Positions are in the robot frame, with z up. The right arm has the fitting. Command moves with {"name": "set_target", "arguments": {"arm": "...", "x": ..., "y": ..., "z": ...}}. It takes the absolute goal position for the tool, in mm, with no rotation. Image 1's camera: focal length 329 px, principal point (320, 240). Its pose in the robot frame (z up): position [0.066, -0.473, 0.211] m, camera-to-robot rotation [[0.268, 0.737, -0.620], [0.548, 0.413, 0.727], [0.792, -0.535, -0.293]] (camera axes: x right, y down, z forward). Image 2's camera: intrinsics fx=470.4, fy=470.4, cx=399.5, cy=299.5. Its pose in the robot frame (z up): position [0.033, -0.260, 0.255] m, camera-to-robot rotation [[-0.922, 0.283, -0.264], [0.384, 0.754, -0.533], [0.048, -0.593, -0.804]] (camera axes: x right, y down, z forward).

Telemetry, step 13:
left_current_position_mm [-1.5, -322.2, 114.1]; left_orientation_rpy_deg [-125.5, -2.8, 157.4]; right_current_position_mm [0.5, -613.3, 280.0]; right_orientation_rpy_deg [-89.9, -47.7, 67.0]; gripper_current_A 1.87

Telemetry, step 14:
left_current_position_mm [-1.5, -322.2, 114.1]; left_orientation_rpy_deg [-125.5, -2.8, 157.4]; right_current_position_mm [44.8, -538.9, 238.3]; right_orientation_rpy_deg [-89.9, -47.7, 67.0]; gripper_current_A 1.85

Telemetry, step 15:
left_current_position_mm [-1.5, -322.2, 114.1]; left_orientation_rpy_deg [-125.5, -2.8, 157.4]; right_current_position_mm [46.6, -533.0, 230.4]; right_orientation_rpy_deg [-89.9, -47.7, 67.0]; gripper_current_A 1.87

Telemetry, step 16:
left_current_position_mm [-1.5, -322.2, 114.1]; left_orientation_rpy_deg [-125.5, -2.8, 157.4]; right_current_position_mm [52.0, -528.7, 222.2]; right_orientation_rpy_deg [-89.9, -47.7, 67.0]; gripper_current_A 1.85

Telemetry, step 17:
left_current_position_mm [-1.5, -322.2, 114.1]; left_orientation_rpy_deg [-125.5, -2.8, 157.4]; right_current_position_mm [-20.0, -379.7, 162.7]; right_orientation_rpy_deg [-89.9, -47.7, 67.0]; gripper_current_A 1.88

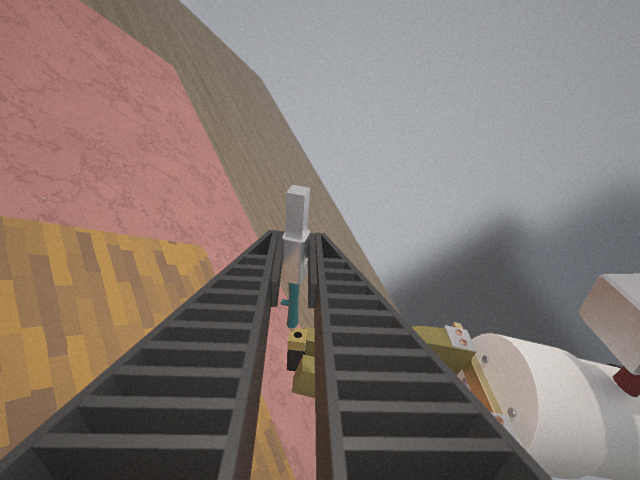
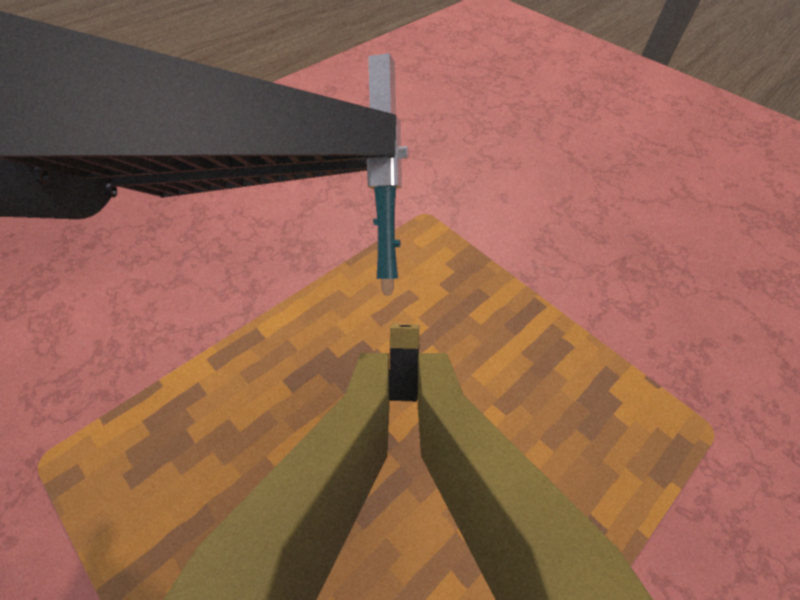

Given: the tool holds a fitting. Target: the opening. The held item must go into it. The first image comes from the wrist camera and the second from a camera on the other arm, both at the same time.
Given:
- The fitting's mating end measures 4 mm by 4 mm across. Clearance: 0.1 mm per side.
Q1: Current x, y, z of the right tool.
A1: [-20.0, -379.7, 162.7]

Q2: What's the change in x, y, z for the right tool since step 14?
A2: [-64.8, 159.2, -75.6]

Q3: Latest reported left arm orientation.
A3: [-125.5, -2.8, 157.4]
